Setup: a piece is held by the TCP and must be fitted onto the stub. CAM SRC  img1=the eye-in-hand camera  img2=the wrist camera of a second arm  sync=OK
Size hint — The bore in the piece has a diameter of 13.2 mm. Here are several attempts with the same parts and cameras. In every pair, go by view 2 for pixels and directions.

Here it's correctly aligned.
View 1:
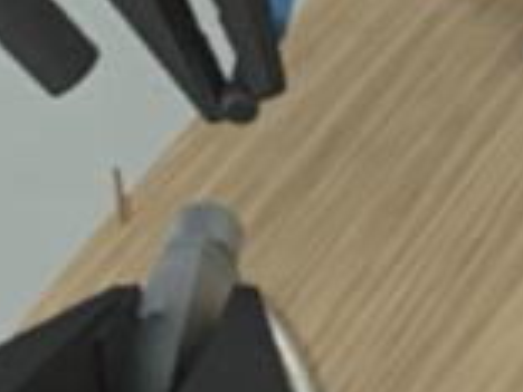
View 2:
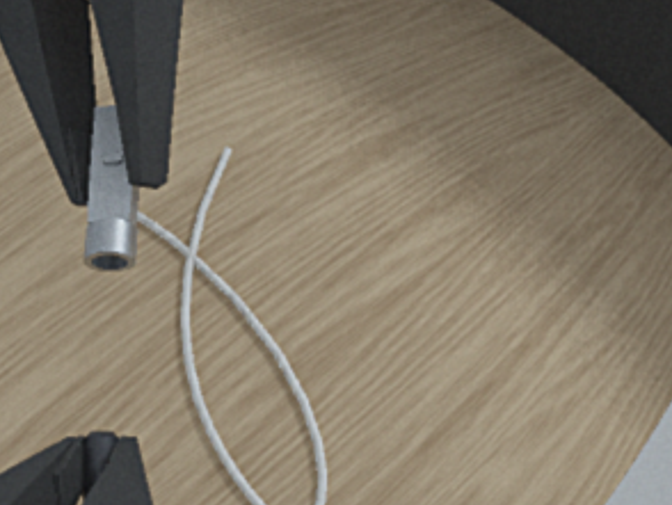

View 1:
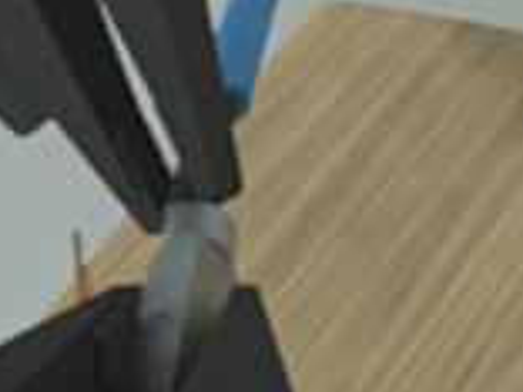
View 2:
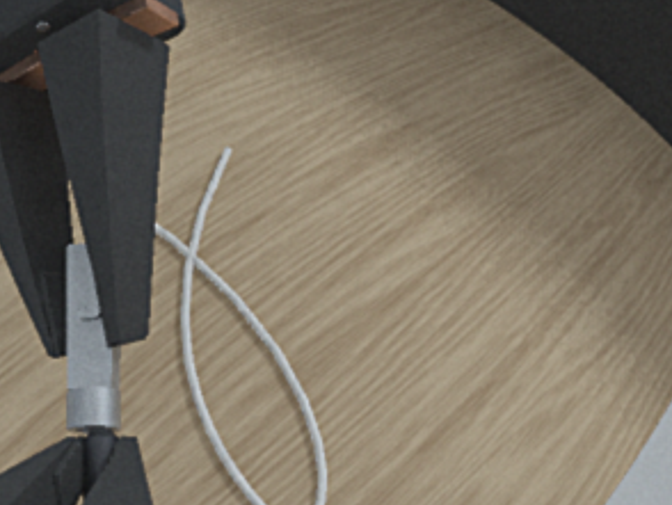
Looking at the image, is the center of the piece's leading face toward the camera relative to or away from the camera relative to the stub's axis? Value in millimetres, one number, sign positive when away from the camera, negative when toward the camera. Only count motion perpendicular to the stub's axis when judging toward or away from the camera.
4
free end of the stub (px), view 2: (102, 431)

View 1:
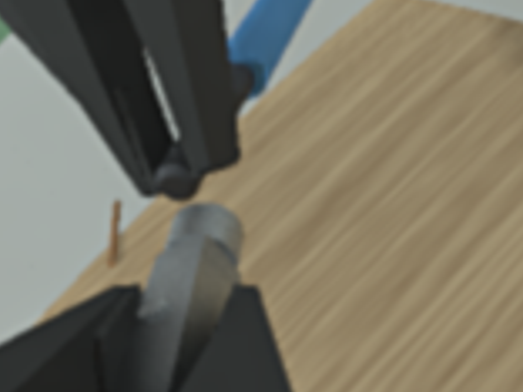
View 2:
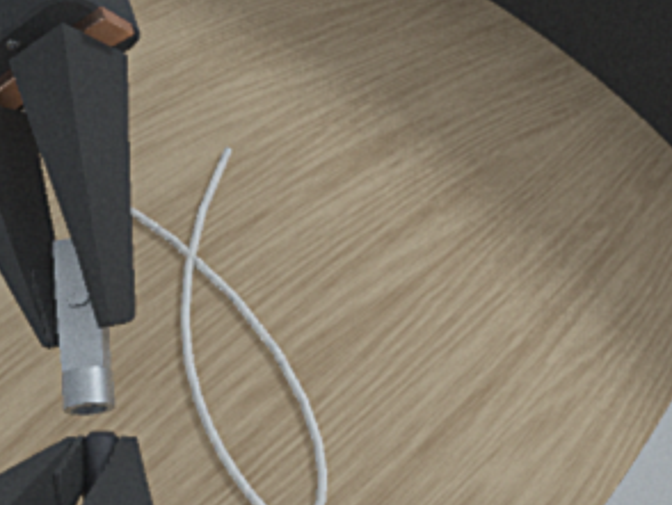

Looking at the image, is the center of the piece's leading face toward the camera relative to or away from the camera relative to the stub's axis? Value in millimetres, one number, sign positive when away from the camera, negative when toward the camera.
12
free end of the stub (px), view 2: (102, 431)

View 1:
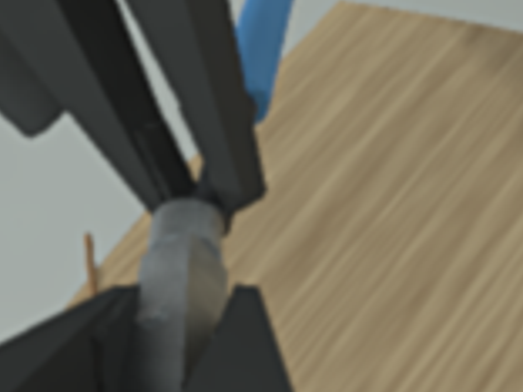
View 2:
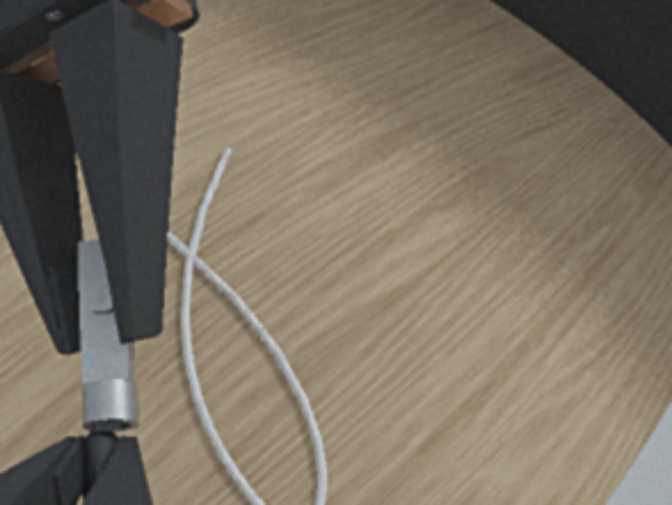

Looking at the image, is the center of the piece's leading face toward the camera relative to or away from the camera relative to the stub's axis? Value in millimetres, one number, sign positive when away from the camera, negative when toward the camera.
-4
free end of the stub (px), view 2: (102, 431)
